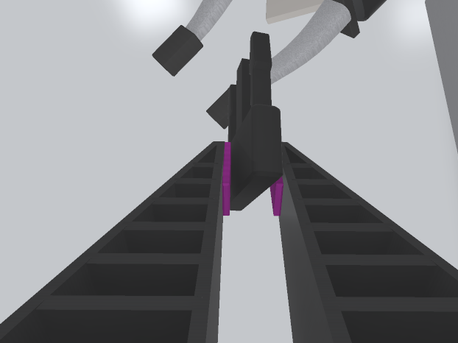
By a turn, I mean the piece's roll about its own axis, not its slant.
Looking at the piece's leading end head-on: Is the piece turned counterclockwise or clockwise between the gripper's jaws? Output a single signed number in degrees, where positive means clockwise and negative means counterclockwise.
-14
